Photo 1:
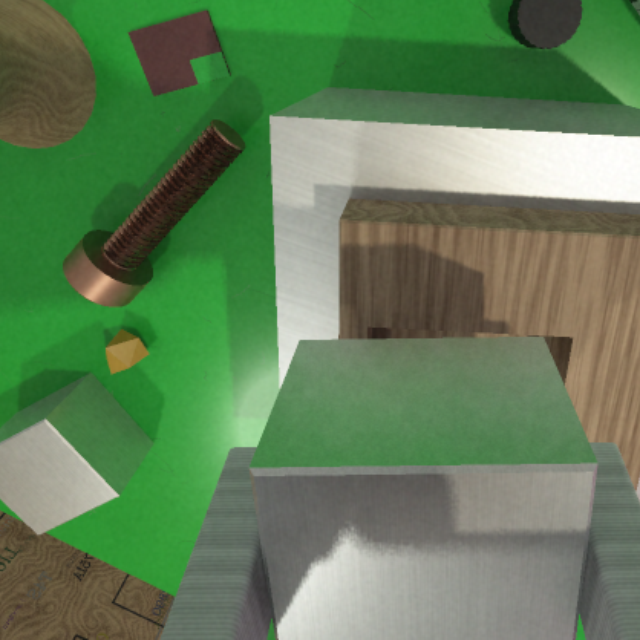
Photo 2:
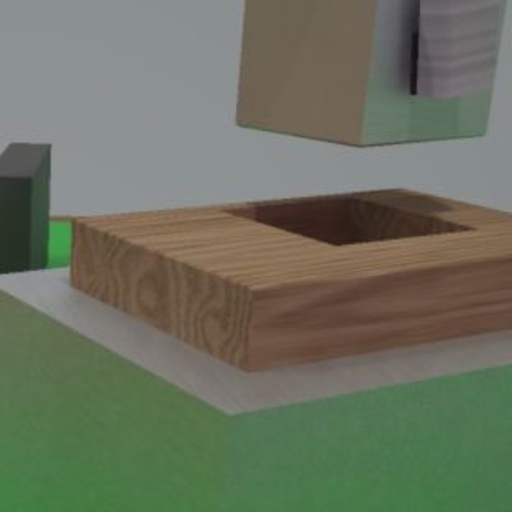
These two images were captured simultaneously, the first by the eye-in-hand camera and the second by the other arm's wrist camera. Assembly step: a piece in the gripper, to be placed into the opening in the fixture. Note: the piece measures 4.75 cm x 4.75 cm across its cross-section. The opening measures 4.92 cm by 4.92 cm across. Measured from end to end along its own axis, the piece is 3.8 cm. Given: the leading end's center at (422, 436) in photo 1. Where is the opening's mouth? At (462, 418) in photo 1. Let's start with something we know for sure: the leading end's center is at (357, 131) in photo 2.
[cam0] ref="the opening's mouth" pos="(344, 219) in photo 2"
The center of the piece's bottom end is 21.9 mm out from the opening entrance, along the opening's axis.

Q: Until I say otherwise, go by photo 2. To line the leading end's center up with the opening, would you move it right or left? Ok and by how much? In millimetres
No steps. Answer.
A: 1 mm left
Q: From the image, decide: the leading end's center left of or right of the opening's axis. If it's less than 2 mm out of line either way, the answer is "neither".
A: neither
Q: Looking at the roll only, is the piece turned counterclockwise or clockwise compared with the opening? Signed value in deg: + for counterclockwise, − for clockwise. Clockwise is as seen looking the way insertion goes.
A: +4
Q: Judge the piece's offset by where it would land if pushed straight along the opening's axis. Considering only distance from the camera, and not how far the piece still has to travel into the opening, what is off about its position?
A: It is too far from the camera
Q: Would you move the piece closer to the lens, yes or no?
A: Yes
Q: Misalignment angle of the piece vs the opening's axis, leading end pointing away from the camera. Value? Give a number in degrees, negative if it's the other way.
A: 0
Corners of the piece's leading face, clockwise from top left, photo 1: (304, 341), (538, 338), (525, 518), (322, 521)
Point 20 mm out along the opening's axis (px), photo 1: (468, 473)
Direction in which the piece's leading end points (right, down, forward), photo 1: [0.00, -0.37, 0.93]
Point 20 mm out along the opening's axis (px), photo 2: (353, 145)
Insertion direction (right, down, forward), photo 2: [-0.01, 0.94, 0.35]
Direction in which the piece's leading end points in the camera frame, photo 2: [-0.01, 0.94, 0.35]
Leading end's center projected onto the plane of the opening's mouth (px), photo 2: (347, 209)
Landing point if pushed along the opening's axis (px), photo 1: (422, 379)
